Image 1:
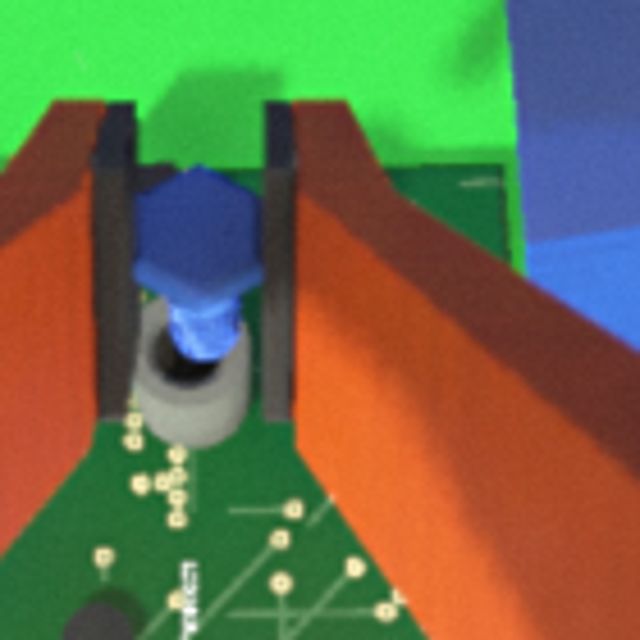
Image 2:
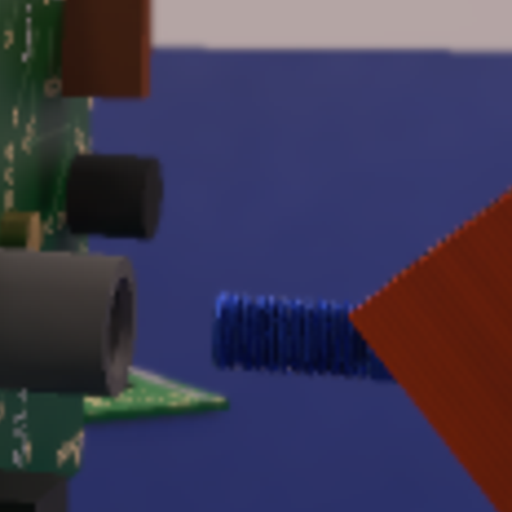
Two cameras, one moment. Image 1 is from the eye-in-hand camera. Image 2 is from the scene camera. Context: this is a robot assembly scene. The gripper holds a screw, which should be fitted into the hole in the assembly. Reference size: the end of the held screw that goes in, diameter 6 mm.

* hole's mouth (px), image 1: [188, 347]
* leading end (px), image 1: [206, 327]
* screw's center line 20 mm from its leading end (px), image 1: [199, 249]
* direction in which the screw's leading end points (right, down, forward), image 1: [0.00, 0.40, 0.92]
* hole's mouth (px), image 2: [120, 327]
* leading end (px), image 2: [219, 331]
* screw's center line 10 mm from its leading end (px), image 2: [350, 340]
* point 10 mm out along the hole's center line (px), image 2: [248, 336]
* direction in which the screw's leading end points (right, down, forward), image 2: [-0.96, -0.06, 0.28]
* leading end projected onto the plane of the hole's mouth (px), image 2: [115, 323]
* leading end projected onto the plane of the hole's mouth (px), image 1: [208, 353]
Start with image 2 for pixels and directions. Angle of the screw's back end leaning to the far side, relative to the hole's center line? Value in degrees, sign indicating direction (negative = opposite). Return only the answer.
0
